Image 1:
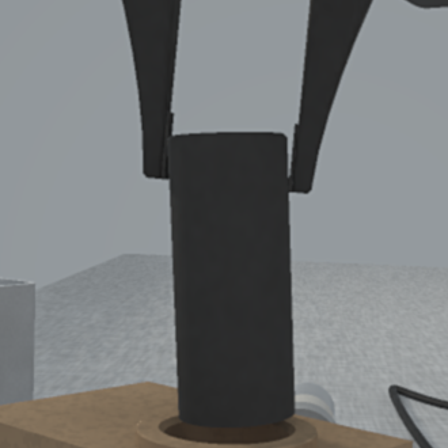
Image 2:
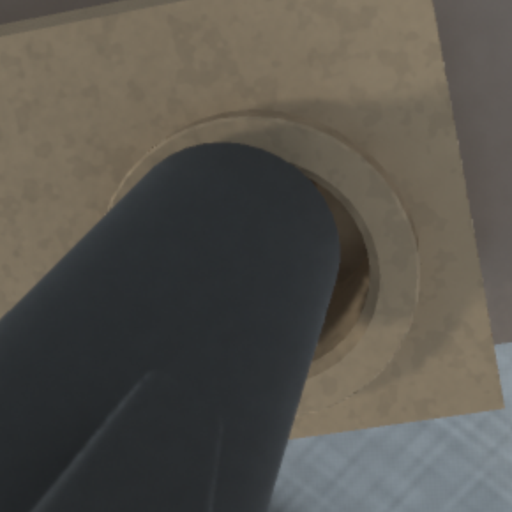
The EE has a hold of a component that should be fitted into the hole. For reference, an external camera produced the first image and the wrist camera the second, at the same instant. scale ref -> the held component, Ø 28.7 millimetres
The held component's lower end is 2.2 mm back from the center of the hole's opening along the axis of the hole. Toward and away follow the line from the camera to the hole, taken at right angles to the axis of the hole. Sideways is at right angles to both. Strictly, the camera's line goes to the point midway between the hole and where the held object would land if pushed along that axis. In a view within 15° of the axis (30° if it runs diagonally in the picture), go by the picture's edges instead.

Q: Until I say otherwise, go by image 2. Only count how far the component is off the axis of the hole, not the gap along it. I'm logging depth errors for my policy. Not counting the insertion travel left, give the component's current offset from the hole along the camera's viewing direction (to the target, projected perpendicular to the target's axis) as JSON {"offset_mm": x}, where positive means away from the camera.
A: {"offset_mm": -3.1}

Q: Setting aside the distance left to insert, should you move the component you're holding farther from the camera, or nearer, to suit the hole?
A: Farther

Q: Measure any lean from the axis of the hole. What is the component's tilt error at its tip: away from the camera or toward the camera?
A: The tip is off by 4° toward the camera.

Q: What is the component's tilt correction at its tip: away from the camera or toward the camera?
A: The tip needs 4° away from the camera.

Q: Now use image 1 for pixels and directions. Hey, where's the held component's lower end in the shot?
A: [237, 413]

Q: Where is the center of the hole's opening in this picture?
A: [227, 427]

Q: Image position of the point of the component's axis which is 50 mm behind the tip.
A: [230, 210]

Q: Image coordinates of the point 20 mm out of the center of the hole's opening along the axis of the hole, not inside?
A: [230, 345]

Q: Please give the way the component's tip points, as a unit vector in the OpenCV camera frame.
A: [0.03, 0.99, 0.10]

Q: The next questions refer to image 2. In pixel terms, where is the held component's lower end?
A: [230, 246]

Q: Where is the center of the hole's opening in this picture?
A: [256, 275]

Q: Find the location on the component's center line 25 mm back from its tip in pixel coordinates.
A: [169, 350]

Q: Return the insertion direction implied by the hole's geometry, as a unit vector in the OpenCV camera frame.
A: [0.05, -0.24, 0.97]

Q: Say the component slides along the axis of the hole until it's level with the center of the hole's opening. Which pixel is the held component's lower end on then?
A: [234, 240]

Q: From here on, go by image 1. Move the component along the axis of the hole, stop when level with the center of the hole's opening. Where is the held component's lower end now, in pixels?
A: [236, 422]

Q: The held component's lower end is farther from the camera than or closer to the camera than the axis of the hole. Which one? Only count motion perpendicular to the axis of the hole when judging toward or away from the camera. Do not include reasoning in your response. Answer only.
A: Farther
